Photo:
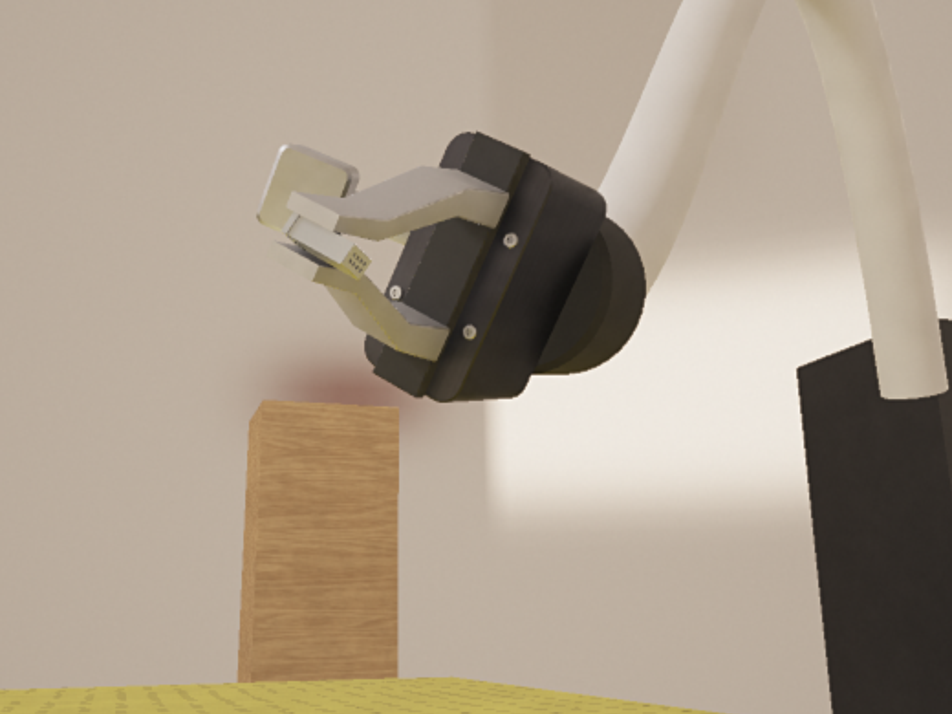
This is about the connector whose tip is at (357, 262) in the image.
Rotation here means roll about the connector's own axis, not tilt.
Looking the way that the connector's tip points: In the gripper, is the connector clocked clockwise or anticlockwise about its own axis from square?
Anticlockwise
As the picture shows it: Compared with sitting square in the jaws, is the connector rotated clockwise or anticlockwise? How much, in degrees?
Clockwise, 19°
